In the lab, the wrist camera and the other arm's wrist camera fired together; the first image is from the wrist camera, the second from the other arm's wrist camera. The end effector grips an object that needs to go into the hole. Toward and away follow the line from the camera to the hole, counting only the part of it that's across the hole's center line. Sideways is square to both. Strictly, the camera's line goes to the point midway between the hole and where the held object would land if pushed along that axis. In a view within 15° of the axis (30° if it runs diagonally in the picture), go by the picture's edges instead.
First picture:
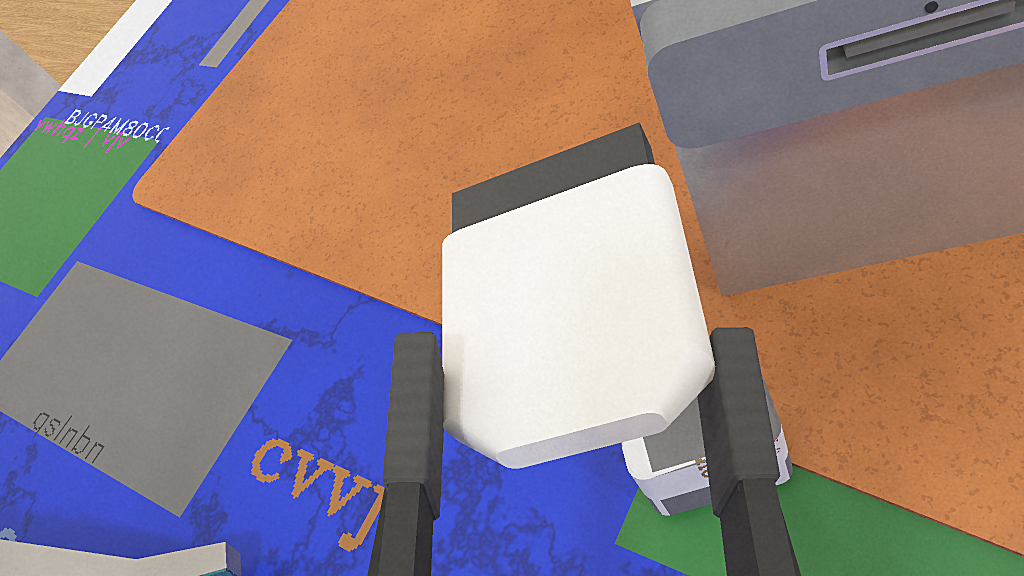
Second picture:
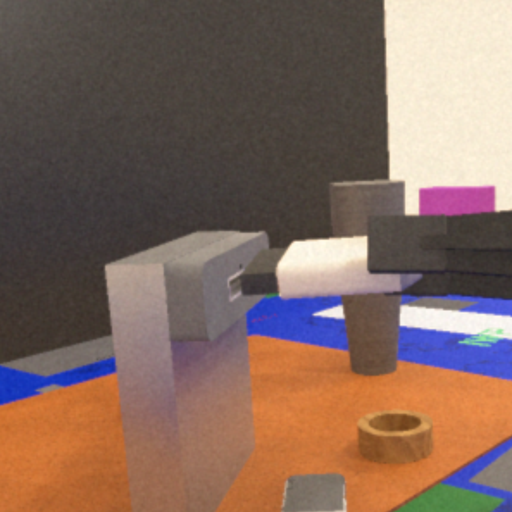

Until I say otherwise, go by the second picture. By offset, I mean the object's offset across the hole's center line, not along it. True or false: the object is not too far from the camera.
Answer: True
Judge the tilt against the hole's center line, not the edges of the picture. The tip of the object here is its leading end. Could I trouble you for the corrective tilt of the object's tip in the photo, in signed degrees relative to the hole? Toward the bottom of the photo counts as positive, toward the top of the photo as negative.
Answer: -3°
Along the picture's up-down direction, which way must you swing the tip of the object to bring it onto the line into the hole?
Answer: Upward
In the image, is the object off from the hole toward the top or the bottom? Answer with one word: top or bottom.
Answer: top
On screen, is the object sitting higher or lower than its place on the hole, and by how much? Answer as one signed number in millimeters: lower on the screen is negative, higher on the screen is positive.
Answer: +3.4 mm
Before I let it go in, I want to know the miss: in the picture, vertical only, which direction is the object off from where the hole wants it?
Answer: Up
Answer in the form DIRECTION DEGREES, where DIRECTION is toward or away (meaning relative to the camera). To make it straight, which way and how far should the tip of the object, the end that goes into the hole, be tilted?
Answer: away 3
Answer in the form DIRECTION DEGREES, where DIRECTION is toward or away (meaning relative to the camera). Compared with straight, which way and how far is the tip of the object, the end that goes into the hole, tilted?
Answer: toward 3
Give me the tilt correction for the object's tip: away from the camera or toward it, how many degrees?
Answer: Away from the camera, 3°
